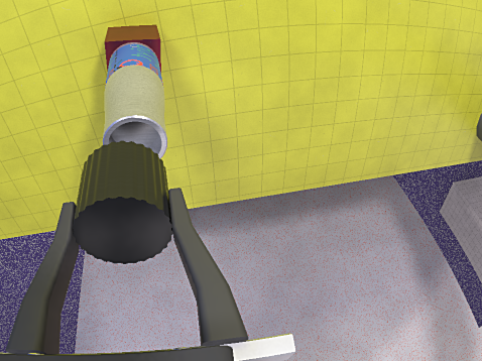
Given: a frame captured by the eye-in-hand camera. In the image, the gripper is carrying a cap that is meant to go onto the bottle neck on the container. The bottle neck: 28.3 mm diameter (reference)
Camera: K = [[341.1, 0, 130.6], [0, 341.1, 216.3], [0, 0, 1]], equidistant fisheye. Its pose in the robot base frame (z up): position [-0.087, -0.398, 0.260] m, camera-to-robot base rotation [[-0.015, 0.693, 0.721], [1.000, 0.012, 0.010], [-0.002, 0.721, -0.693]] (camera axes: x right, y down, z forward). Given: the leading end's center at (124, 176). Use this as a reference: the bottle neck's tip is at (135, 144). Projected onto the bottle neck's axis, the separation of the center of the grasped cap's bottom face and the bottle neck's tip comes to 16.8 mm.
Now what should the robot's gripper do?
Shift the cap 4 mm right and 4 mm to the near side. Then push it straight on.
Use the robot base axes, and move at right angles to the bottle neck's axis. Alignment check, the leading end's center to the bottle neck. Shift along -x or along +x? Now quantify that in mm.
-x, 4 mm
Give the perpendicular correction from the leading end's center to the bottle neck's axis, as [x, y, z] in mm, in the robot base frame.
[-4.1, 4.4, 0.0]
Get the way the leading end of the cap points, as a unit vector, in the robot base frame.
[0.01, 0.00, -1.00]
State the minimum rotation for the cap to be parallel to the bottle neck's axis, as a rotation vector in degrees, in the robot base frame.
[0, 1, 0]
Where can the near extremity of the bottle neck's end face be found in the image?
(135, 117)
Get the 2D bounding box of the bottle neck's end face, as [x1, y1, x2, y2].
[103, 117, 166, 169]
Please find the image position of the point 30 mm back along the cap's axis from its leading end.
(122, 231)
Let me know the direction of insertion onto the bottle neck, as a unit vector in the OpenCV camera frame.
[0.00, -0.72, 0.69]
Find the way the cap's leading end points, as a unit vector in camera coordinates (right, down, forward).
[0.00, -0.71, 0.70]
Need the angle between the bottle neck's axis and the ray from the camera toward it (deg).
34°
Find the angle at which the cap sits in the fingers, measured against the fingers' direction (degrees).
8°
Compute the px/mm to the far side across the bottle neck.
1.9
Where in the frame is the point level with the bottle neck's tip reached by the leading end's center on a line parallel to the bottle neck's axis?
(124, 152)
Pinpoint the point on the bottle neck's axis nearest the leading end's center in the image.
(135, 168)
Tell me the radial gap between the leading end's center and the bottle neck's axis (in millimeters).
6 mm
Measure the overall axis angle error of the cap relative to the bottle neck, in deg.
1°
